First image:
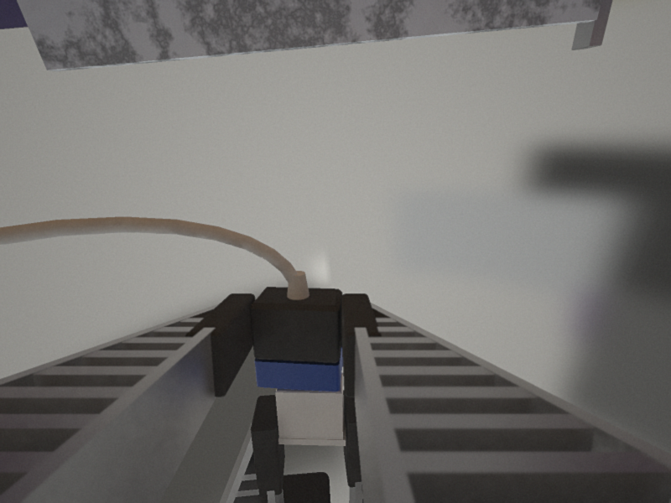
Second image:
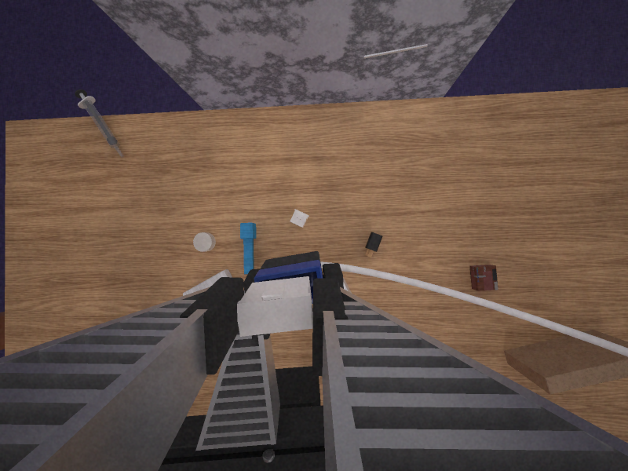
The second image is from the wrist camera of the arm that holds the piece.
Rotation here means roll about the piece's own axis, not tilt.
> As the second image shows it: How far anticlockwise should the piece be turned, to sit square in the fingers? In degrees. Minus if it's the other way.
-7.5

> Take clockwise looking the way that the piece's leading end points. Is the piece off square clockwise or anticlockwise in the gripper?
anticlockwise

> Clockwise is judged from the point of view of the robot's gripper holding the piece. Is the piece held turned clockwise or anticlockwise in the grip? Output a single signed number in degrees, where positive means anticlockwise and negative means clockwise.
7.5
